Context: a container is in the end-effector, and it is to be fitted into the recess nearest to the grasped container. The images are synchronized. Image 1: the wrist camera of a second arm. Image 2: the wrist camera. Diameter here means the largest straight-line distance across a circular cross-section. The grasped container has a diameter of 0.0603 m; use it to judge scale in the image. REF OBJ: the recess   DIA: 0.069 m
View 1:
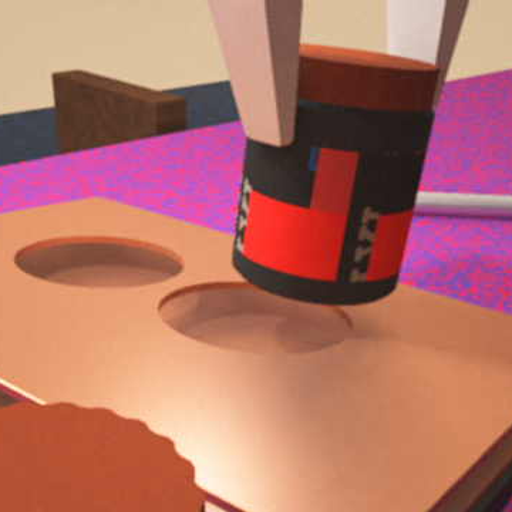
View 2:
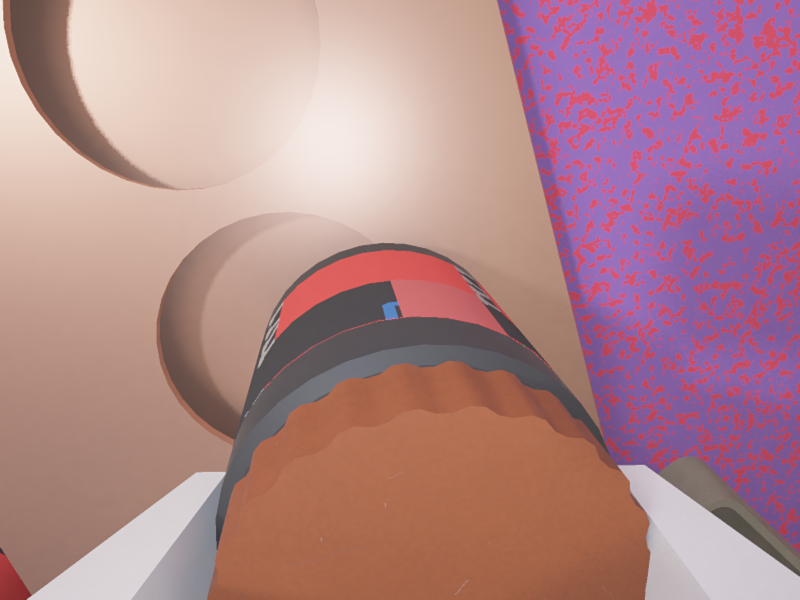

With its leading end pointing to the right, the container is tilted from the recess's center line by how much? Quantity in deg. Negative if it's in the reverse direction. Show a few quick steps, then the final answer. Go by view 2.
Leading end at (384,358)
50 mm back along its center line: (411,480)
If it were straight, that would be at (411,466)
The difference has a component of 0.6 px to the right
At about 5.88 px/mm, that's 0.6 / 5.88 = 0.1 mm
Its tail end leans asin(0.1 / 50) = 0° that way
Final answer: 0
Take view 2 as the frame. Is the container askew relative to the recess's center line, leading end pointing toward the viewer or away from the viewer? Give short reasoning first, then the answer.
Leading end at (384,358)
50 mm back along its center line: (411,480)
If it were straight, that would be at (411,466)
The difference has a component of 14.3 px away from the viewer
At about 5.22 px/mm, that's 14.3 / 5.22 = 2.7 mm
Its tail end leans asin(2.7 / 50) = 3° that way, so its leading end points toward the viewer
Final answer: Toward
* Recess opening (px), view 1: (255,313)
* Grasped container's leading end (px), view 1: (312,274)
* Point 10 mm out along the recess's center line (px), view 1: (258,287)
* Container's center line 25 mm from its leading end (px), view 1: (324,208)
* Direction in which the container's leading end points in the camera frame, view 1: [-0.11, 0.90, 0.42]
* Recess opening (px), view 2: (291,341)
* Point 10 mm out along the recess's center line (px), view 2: (288,355)
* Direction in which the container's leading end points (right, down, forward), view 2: [-0.12, -0.32, 0.94]
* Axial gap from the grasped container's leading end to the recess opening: 12.1 mm
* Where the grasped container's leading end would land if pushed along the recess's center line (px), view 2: (380,341)
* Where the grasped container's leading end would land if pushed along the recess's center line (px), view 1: (308,305)
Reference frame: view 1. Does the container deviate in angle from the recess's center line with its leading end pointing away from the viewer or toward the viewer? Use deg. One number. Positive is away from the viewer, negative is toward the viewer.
+2
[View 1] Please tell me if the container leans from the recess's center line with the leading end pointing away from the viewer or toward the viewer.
Away
